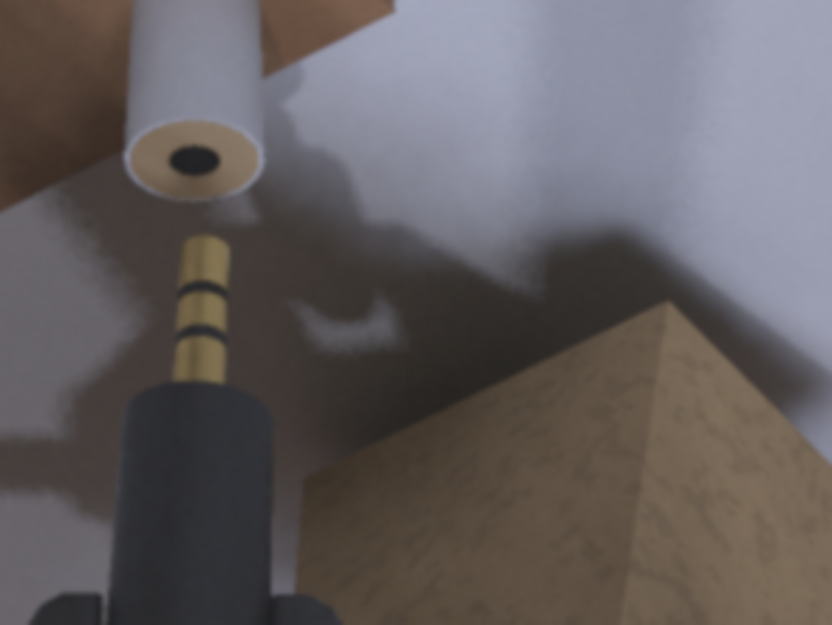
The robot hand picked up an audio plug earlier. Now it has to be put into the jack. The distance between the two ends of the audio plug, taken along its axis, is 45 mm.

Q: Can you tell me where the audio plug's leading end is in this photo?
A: (205, 244)
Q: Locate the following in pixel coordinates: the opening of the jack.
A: (194, 160)
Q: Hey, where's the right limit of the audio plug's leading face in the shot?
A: (222, 245)
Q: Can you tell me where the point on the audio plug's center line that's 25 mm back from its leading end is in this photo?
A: (190, 588)
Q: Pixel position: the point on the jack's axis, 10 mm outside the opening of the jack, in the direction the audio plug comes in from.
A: (193, 276)
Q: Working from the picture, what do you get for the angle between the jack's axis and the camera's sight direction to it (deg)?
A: 53.8°
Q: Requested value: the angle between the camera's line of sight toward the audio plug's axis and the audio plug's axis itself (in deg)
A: 54.1°
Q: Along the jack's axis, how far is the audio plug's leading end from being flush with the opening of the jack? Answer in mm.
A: 7.0 mm
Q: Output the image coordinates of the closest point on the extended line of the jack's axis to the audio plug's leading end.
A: (193, 240)
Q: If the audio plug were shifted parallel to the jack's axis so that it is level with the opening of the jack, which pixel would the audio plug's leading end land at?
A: (205, 165)
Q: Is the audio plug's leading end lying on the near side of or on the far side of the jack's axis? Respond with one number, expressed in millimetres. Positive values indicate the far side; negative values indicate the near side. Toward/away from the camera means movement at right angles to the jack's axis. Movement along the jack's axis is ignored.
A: 0.6
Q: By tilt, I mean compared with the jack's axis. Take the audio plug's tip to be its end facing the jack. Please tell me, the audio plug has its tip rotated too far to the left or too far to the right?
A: Too far to the right.
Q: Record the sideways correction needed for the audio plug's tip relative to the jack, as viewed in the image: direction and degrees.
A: Left, 2.0°
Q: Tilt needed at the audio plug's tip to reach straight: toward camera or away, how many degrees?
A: Toward, 2.5°
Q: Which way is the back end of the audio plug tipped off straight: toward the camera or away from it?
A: The back end is tipped toward the camera.
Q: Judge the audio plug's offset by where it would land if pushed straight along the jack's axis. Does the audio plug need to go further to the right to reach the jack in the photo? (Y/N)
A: N
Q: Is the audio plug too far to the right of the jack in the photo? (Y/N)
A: Y
